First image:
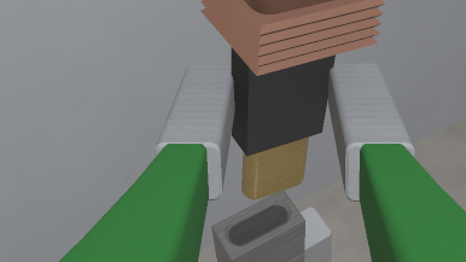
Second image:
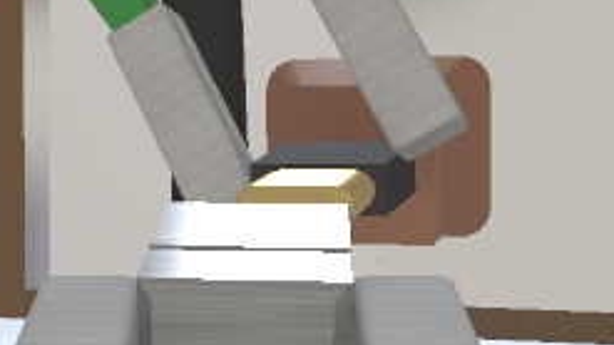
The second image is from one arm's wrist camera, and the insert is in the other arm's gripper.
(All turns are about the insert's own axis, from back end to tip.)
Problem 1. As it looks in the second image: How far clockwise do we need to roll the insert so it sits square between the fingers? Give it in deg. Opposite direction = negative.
-29
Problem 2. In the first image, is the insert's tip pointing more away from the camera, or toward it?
Away
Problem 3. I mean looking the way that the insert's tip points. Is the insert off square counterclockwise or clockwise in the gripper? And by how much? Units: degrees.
29° counterclockwise
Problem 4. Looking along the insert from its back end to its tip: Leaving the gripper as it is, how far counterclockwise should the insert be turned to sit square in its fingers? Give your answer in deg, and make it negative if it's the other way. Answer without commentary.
-29
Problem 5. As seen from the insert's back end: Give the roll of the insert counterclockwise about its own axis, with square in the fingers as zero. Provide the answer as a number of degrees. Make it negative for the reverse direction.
29
